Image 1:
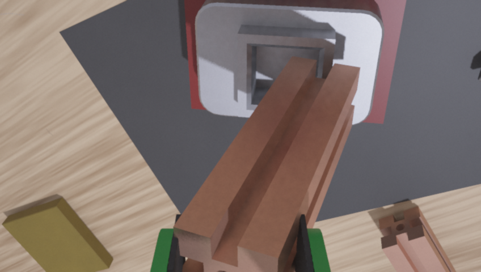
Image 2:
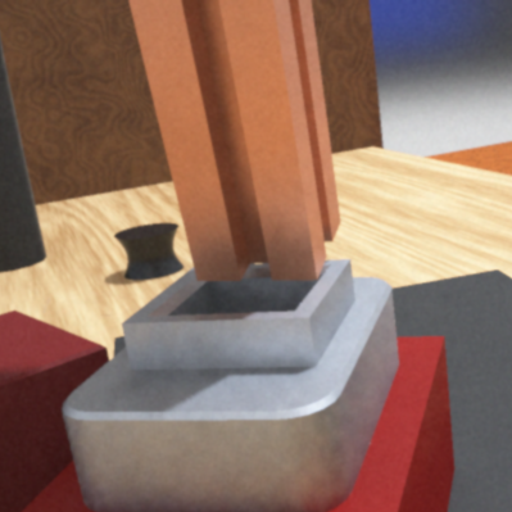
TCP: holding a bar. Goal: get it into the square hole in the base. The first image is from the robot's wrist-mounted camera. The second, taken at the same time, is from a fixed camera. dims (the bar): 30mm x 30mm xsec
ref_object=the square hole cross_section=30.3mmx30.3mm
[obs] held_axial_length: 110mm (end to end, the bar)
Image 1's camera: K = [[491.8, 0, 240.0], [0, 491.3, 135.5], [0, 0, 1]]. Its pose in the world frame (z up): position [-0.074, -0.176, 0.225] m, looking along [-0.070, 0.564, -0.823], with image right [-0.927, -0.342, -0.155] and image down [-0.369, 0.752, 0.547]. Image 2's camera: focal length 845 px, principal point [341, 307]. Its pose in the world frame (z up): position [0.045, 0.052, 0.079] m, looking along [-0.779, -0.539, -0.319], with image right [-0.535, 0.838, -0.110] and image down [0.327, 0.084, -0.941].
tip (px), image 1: [322, 91]
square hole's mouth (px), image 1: [283, 80]
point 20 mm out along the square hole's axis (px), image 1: [279, 101]
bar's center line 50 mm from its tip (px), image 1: [289, 155]
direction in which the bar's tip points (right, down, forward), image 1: [0.37, -0.54, 0.75]
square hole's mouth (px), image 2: [244, 288]
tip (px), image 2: [272, 250]
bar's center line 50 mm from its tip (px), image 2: [235, 52]
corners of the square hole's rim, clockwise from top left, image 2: [159, 313], [207, 272], [321, 267], [288, 308]
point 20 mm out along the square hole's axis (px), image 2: [231, 205]
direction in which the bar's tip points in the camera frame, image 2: [0.12, 0.84, 0.52]
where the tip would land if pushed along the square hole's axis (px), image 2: [274, 266]
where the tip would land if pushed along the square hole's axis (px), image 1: [322, 87]

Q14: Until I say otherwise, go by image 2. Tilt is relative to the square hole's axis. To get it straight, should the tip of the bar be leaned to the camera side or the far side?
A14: Lean it 13° to the camera side.

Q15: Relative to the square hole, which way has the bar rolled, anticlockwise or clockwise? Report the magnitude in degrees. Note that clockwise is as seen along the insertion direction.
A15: 0°

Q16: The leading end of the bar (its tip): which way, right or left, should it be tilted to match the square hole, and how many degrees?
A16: Left, 2°

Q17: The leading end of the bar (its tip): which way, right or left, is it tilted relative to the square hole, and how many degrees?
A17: Right, 2°

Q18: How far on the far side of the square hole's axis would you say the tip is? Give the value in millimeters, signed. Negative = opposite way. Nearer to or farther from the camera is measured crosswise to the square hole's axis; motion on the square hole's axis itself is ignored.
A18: +16.2

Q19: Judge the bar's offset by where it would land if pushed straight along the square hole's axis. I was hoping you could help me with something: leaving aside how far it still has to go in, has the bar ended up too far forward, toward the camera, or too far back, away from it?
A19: back

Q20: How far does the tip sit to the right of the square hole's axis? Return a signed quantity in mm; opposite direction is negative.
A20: +8.0

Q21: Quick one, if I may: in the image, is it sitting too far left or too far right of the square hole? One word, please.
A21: right

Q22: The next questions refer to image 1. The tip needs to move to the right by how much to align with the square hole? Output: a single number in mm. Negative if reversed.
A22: -18.0

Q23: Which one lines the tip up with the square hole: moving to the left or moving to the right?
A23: left
